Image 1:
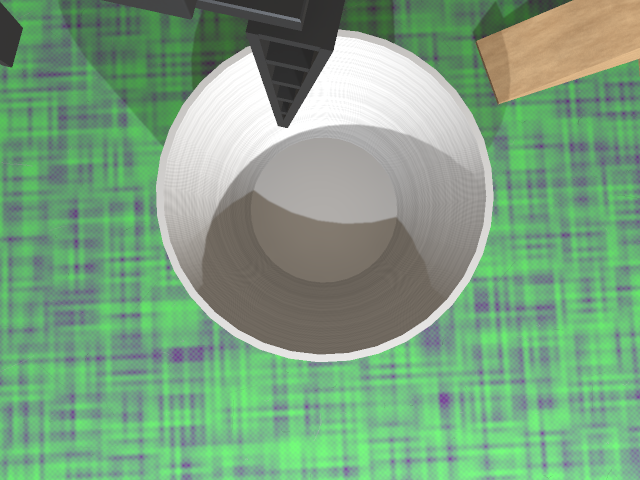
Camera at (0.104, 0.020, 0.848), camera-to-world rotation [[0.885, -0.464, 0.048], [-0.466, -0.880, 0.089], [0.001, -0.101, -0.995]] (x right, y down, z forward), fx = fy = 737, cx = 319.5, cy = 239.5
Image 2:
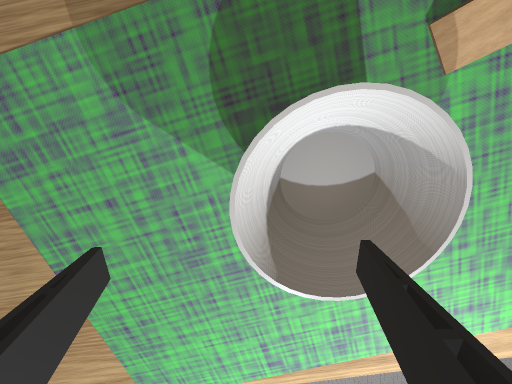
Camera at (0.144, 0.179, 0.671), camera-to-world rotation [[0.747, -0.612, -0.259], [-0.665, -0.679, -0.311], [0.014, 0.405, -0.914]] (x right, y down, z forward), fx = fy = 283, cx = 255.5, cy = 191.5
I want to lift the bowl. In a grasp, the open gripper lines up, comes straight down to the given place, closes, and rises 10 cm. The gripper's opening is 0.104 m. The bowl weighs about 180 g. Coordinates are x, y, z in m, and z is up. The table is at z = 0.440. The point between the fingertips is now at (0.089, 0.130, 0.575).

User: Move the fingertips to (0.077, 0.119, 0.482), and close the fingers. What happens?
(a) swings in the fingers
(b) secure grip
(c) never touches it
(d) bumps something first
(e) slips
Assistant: a
